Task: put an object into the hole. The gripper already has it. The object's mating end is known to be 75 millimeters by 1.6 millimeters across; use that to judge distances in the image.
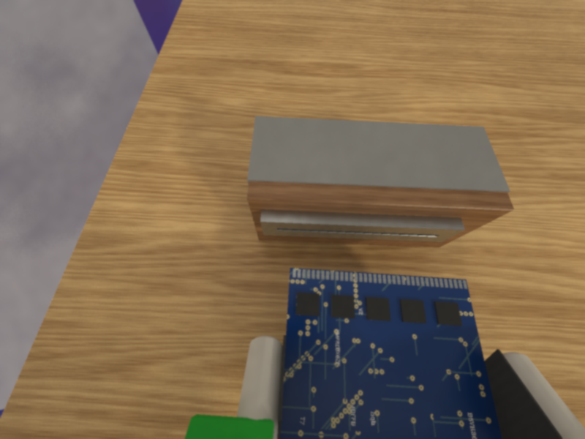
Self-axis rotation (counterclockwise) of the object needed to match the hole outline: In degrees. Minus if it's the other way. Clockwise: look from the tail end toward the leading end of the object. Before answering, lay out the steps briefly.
Across its leading end, its midline runs from (293, 268) to (461, 279)
Matched to the hole, that would run from (293, 268) to (461, 279)
So it's rolled about 0°
Answer: 0
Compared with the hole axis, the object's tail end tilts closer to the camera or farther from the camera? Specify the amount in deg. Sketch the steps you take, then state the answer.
Leading end at (377, 273)
50 mm back along its center line: (389, 418)
If it were straight, that would be at (395, 420)
The difference has a component of 0.9 px farther from the camera
At about 1.0 px/mm, that's 0.9 / 1.0 = 0.9 mm
Its tail end leans asin(0.9 / 50) = 1° that way, so its leading end points closer to the camera
Answer: farther, 1 deg
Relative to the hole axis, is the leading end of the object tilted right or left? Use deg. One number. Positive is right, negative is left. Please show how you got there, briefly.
Leading end at (377, 273)
50 mm back along its center line: (389, 418)
If it were straight, that would be at (395, 420)
The difference has a component of 5.7 px left
At about 3.19 px/mm, that's 5.7 / 3.19 = 1.8 mm
Its tail end leans asin(1.8 / 50) = 2° that way, so its leading end points right
Answer: 2
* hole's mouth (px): (357, 232)
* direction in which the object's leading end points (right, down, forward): [0.06, -0.92, 0.38]
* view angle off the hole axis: 68 deg
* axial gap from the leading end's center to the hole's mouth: 19.2 mm
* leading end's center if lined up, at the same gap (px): (361, 273)
